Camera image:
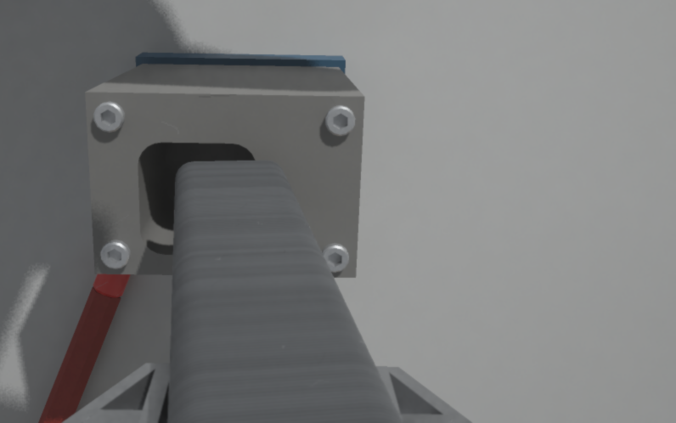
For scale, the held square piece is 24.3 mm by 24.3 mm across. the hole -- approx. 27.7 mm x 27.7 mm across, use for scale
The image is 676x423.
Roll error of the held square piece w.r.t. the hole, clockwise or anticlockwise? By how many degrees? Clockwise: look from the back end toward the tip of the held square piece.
0°
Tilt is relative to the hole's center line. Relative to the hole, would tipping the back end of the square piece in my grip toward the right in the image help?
No
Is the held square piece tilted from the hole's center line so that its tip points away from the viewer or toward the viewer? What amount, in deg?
toward, 1°
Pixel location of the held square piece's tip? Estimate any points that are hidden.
(230, 212)
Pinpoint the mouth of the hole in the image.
(197, 200)
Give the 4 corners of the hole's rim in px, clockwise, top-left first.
(137, 141), (256, 143), (255, 256), (140, 254)
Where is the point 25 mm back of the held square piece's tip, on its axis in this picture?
(239, 259)
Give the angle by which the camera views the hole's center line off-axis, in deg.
18°
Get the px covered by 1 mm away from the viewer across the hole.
4.0
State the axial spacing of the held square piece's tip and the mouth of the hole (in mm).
7 mm
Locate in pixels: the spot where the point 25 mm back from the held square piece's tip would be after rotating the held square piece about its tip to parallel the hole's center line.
(221, 253)
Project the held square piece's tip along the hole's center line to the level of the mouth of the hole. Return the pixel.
(232, 202)
